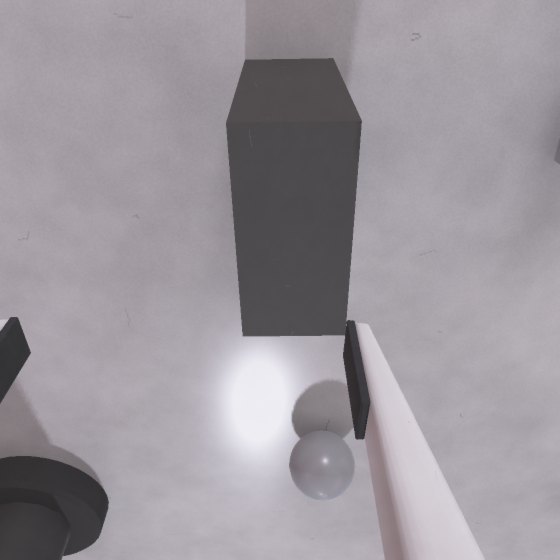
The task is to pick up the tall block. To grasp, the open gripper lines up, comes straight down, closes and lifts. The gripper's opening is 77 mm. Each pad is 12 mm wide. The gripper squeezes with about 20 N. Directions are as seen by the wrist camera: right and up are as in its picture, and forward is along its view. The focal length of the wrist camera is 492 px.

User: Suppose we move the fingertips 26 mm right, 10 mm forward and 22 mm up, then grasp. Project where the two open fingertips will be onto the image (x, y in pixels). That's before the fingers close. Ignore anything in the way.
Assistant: [144, 244] and [438, 247]

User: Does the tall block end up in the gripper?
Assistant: No.
